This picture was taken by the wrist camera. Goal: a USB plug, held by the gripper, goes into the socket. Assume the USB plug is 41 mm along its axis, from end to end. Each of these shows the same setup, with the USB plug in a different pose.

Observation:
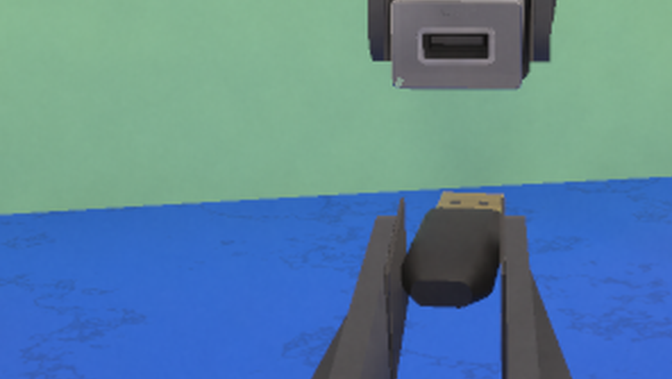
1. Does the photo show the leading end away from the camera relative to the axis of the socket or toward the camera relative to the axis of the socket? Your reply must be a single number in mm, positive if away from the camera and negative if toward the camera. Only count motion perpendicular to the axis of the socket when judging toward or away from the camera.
29.0
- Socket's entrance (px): [456, 45]
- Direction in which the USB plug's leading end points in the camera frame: [0.07, -0.35, 0.94]

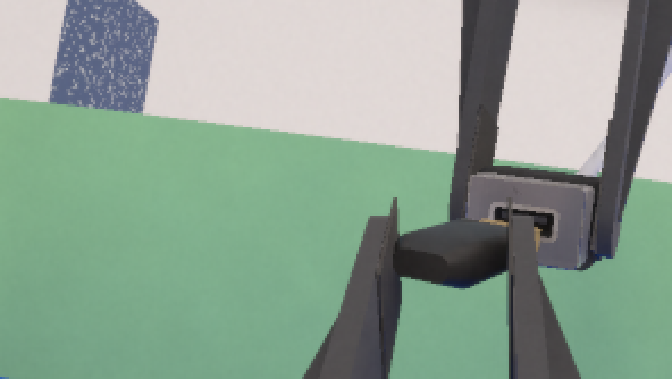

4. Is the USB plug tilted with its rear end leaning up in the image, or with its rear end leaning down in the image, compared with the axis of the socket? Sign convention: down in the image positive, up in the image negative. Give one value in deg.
3

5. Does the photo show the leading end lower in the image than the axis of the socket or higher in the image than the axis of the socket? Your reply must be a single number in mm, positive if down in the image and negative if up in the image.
1.7
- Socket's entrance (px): [523, 222]
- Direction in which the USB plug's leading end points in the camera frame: [0.33, -0.09, 0.94]

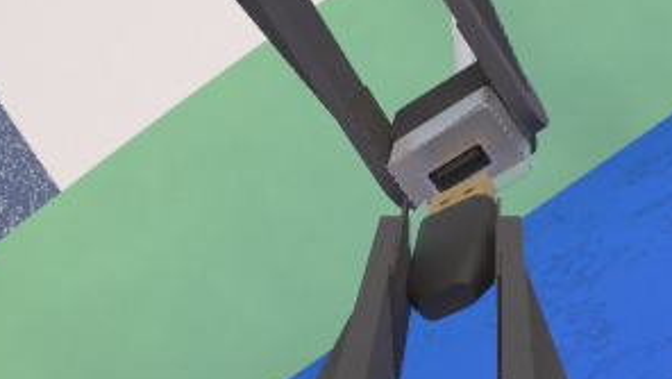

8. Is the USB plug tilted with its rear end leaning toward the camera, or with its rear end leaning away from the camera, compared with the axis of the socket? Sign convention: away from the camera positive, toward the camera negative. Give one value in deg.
2

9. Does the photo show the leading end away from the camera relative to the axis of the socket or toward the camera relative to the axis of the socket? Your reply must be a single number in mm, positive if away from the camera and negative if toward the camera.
2.0
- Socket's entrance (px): [459, 168]
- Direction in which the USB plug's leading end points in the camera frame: [0.01, -0.43, 0.90]

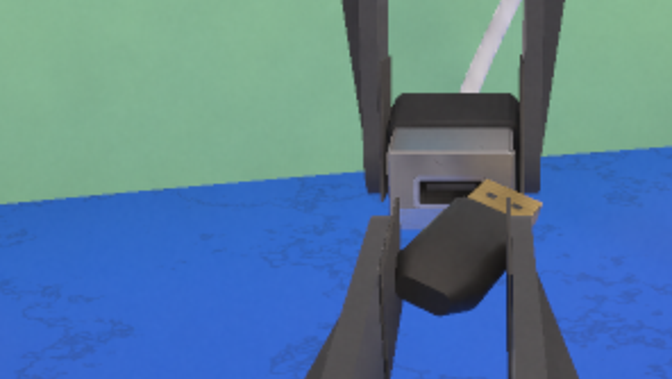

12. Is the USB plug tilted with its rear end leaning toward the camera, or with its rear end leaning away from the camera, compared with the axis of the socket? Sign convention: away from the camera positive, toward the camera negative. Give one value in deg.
-1
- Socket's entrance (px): [450, 192]
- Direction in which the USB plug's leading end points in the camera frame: [0.33, -0.37, 0.87]

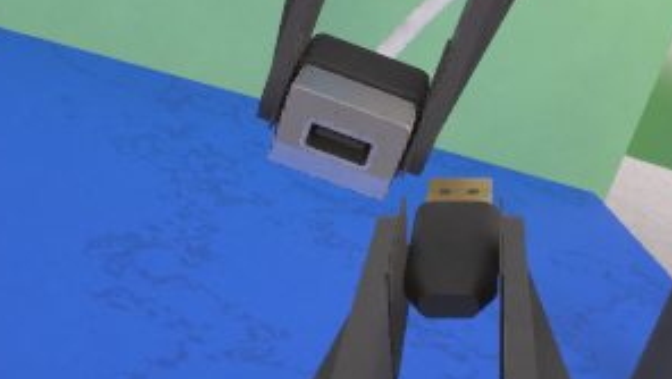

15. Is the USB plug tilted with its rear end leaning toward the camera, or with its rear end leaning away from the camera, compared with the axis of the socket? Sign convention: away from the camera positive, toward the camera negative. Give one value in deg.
3

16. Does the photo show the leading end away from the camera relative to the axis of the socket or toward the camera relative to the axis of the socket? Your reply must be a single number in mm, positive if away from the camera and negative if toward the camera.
2.4
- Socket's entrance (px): [338, 144]
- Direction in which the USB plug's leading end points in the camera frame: [-0.01, -0.47, 0.88]

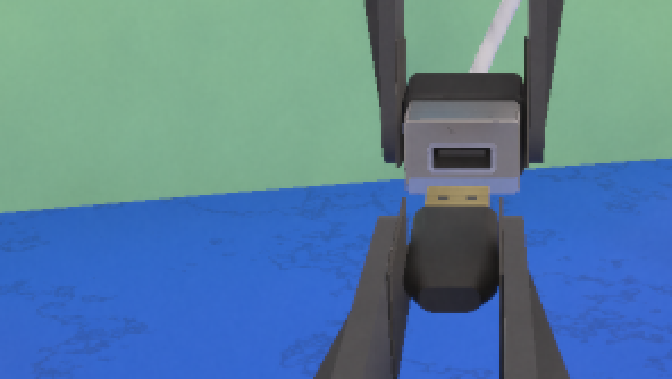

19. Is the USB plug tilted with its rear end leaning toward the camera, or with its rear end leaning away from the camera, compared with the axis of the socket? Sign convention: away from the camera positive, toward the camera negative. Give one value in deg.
0

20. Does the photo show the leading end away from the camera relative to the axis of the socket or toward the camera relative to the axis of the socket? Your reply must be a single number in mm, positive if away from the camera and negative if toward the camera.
0.0
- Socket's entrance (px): [461, 158]
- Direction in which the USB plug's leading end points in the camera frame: [-0.03, -0.40, 0.92]

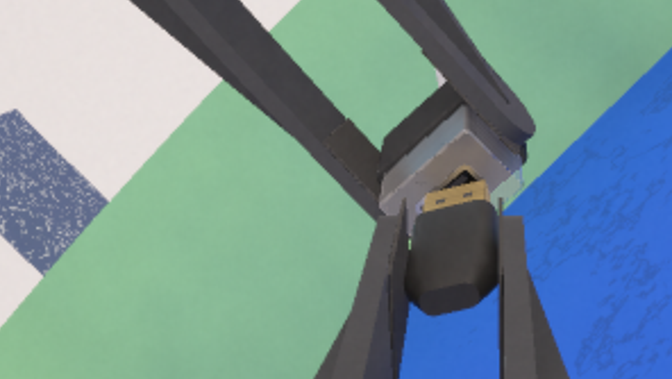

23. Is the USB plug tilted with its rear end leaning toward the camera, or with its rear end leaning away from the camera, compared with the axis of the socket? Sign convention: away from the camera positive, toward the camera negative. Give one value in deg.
-4

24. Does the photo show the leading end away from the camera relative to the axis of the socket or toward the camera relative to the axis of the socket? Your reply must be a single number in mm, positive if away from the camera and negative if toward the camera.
-1.3
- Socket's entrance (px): [450, 196]
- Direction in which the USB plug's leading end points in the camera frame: [-0.03, -0.40, 0.92]

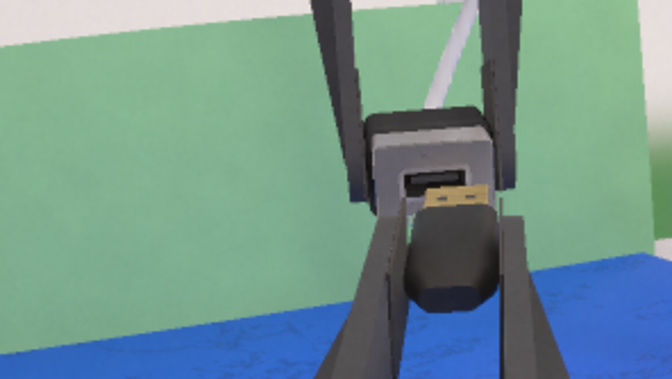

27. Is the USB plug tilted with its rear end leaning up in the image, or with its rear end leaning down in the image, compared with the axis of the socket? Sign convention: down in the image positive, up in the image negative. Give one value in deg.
8

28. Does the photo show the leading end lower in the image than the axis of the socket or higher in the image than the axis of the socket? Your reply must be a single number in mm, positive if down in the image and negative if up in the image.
0.3
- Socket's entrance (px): [435, 183]
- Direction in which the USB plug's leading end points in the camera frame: [-0.03, -0.40, 0.92]
